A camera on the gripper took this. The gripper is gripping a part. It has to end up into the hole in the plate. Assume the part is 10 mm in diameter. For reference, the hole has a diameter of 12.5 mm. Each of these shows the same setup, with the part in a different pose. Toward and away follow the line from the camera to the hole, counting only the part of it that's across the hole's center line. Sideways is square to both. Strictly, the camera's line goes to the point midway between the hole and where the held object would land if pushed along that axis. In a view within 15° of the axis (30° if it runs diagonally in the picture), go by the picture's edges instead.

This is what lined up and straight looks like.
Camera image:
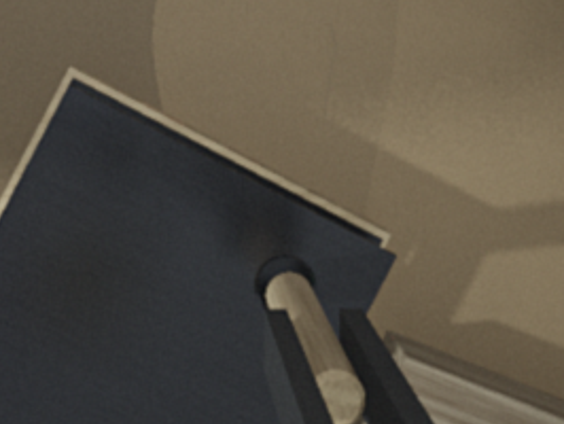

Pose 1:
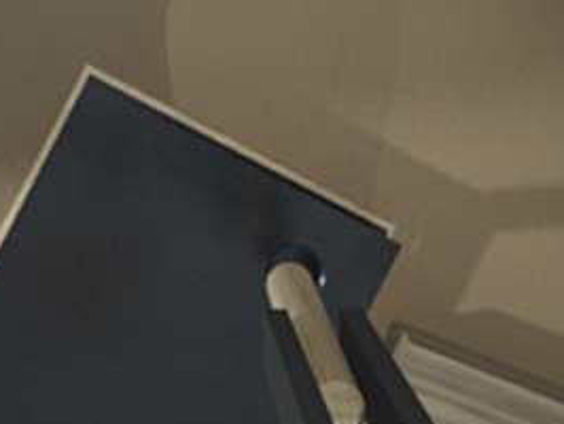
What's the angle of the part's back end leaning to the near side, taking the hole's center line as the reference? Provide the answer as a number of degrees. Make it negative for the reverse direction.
-6

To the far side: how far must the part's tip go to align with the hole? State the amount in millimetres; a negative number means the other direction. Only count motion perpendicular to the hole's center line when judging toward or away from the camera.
+3.9

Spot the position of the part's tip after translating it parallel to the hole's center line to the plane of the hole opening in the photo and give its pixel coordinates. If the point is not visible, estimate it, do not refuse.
(279, 263)

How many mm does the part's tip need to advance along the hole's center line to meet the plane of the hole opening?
11.1 mm

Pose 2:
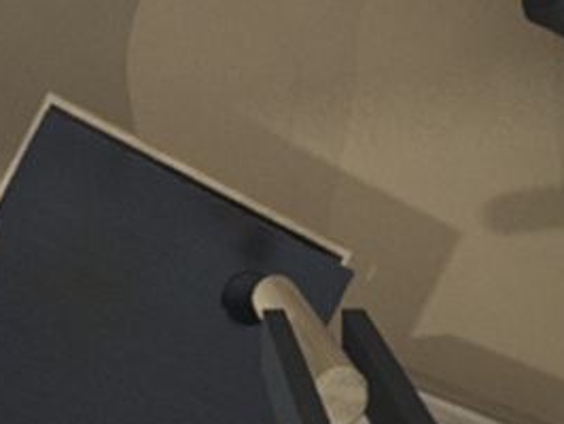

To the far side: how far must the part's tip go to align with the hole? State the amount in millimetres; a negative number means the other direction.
+5.4

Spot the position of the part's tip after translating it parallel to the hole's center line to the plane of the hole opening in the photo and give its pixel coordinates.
(264, 271)

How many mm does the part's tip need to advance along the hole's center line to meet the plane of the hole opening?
15.3 mm

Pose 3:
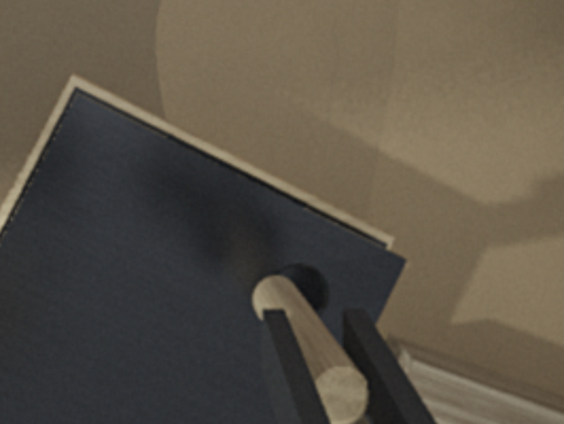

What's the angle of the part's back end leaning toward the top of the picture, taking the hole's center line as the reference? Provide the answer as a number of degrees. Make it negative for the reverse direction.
+1

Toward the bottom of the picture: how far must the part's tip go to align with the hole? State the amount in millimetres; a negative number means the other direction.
0.0

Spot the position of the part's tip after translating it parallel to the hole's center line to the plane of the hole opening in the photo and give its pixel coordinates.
(274, 296)

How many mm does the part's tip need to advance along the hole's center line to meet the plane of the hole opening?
0.2 mm
